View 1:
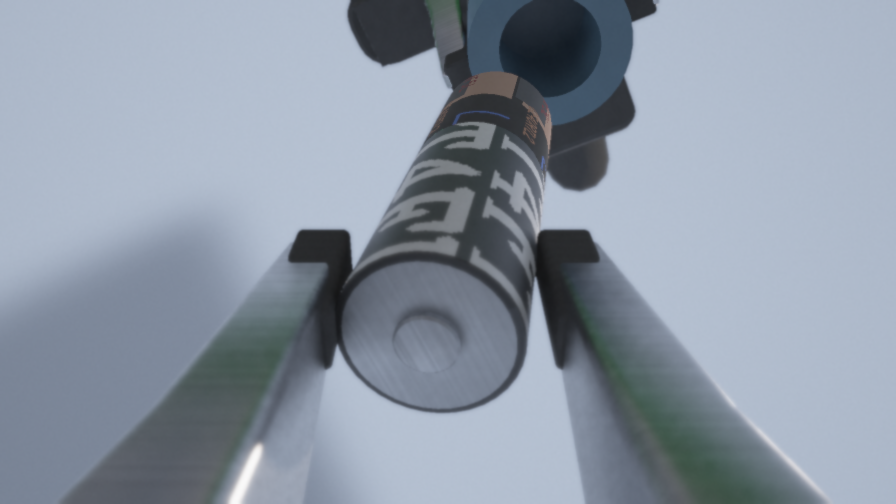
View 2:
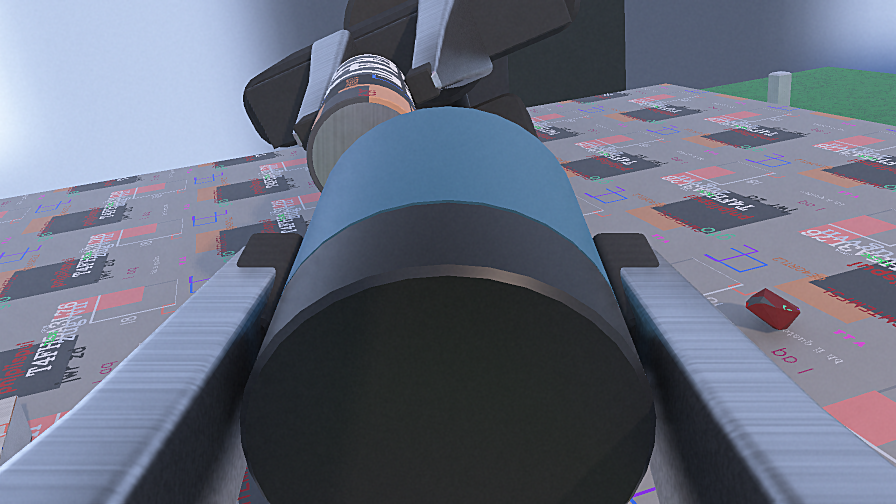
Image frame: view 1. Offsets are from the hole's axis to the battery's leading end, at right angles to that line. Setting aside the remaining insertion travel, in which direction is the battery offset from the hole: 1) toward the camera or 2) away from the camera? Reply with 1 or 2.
2
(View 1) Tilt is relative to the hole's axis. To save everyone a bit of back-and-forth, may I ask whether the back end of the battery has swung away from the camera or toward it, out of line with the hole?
Toward
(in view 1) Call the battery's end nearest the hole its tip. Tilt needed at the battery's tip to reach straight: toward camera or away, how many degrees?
Toward, 6°
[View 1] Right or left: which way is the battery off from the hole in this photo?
It's off to the left.
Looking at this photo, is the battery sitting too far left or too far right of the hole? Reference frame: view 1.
It's sitting too far left.
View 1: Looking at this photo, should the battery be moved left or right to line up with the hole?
It should be moved right.
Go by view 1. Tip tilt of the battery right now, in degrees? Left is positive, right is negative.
-7°
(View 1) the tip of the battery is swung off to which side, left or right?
right
